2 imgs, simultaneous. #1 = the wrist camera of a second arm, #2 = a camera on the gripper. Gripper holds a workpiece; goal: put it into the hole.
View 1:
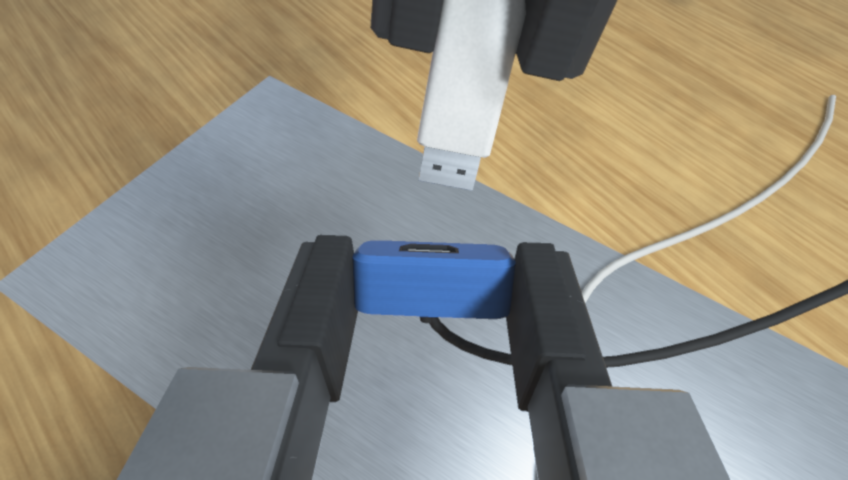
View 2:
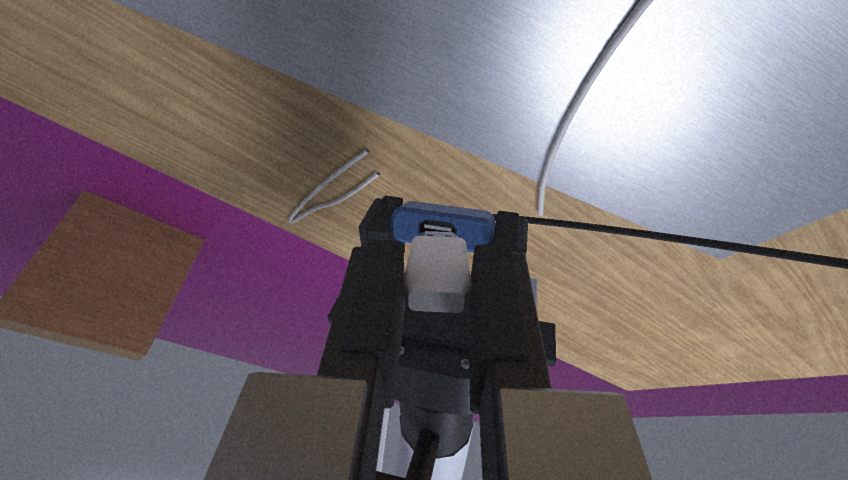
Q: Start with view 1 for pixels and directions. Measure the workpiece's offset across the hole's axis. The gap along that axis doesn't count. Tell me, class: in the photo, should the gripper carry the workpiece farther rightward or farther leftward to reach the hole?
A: It should carry it farther leftward.
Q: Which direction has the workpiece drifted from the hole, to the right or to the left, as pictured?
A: It has drifted to the right.
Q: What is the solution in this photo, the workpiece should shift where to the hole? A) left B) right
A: A
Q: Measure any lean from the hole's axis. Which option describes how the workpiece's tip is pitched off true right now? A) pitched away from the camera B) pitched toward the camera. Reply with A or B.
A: A
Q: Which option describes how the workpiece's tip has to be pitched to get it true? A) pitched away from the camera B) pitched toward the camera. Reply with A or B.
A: B
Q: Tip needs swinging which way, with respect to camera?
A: Toward the camera.
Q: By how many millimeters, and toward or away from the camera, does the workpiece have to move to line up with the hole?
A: 1.5 mm toward the camera.
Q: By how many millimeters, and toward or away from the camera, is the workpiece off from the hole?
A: 1.5 mm away from the camera.
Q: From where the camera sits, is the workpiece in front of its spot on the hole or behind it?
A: behind
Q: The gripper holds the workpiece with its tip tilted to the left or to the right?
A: The tip is tilted to the left.
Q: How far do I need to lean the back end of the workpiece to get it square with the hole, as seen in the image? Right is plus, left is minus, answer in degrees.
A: -9.5°
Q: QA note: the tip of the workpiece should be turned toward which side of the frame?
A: Right
